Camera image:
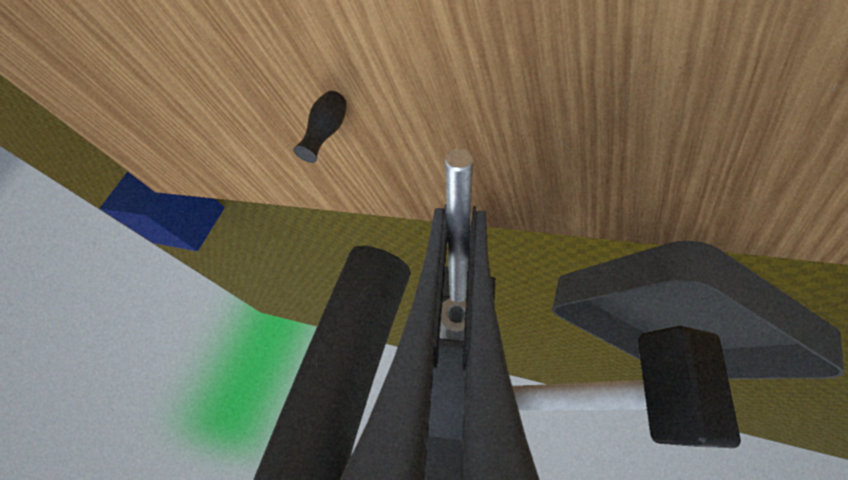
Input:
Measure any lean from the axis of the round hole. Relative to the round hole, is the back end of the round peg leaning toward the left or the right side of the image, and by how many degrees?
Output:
Toward the left side, 2 degrees

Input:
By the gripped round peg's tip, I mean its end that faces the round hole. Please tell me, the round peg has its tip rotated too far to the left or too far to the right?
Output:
Too far to the right.

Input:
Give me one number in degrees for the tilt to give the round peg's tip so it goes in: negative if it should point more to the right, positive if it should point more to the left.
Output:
+2°
